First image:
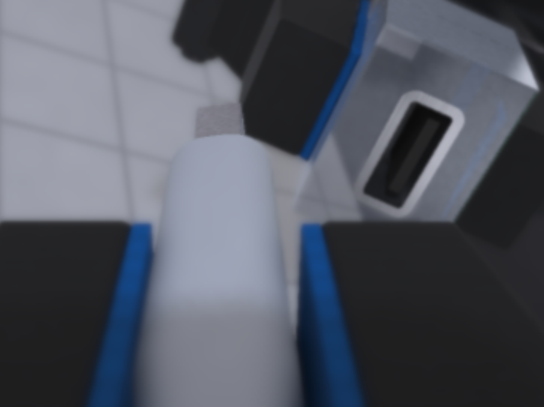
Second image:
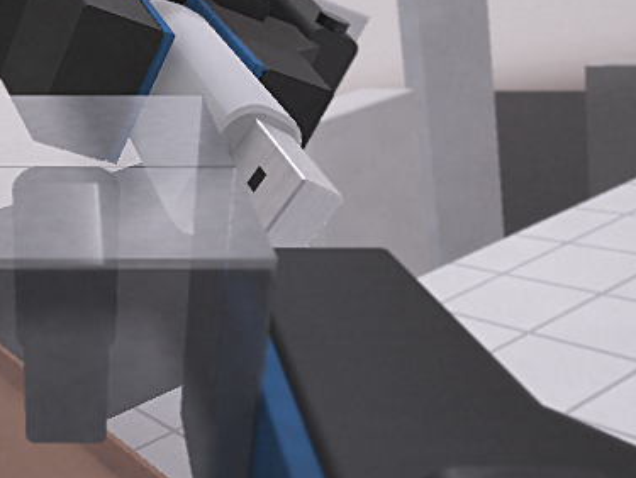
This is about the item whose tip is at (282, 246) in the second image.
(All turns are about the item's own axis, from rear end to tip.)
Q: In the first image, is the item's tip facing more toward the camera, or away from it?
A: Away

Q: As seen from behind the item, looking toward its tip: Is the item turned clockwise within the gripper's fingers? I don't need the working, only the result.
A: No

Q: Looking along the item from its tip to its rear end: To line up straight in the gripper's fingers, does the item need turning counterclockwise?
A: Yes

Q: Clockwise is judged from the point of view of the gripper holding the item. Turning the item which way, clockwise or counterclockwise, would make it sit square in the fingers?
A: Clockwise

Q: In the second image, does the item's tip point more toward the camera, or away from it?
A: Toward
